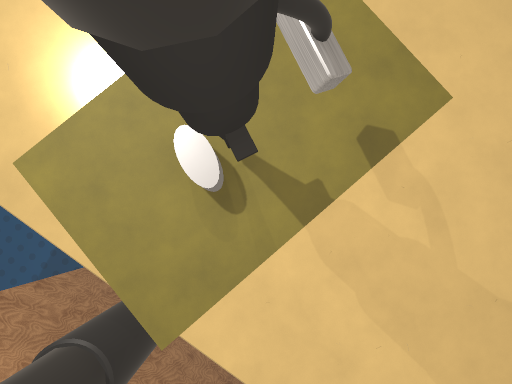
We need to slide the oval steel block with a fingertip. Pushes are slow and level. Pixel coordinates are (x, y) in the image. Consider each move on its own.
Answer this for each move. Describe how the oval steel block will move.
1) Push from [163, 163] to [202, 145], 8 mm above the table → It slides, and turns clockwise by about 35° (seen from above).
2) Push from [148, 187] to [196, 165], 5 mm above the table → It slides along with almost no turn.
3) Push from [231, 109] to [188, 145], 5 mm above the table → It slides, and turns counterclockwise by about 35° (seen from above).
